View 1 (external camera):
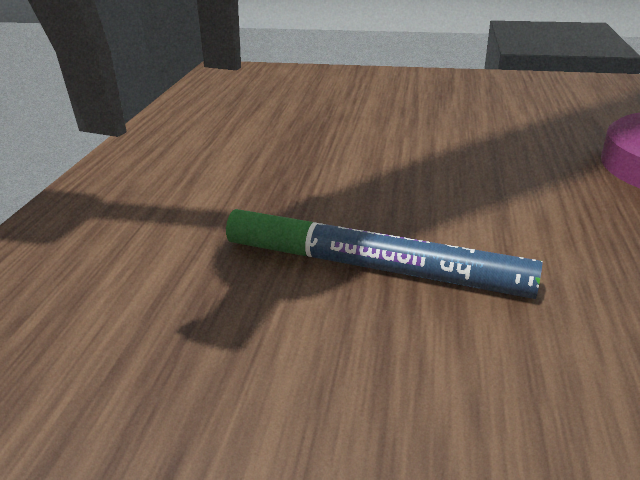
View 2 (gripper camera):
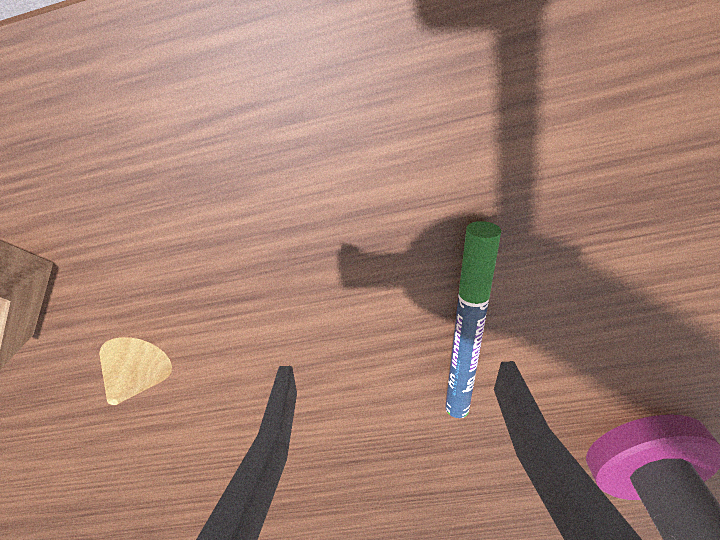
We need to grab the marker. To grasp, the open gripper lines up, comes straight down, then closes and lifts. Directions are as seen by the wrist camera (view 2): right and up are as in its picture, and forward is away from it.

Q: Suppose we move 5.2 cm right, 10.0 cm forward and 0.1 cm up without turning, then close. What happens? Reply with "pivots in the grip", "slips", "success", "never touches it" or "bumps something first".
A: success
